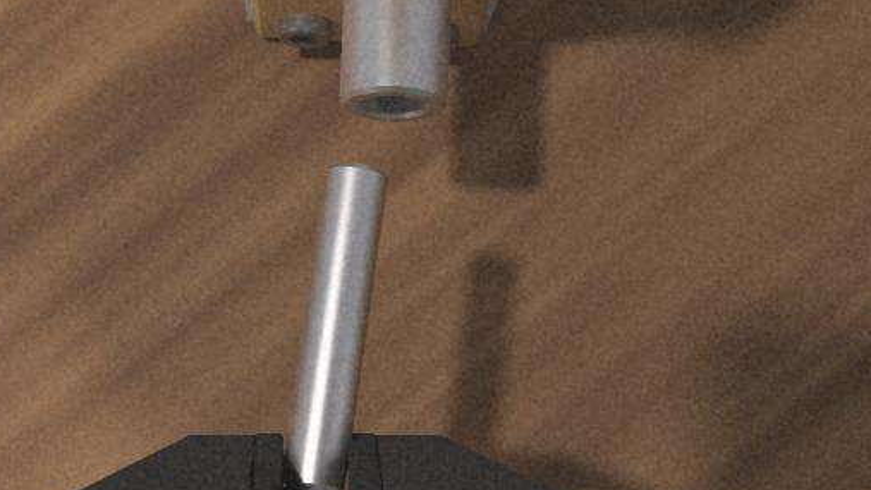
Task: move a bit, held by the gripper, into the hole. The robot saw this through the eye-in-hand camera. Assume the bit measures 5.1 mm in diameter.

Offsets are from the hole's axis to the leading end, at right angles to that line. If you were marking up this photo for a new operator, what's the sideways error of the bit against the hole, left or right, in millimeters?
Left, 3 mm
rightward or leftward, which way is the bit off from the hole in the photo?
leftward
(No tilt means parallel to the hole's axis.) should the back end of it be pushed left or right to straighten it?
right
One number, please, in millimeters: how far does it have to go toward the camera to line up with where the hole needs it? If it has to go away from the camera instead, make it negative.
-8 mm
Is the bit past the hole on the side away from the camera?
No
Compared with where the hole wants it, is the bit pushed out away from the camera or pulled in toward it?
Pulled in
